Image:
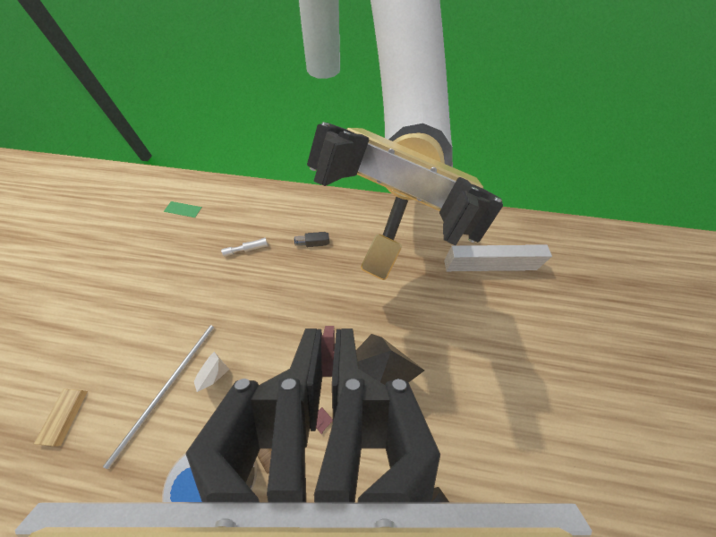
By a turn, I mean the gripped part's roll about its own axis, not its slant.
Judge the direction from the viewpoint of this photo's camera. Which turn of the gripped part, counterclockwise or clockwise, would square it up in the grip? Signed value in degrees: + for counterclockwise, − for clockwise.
-0.9
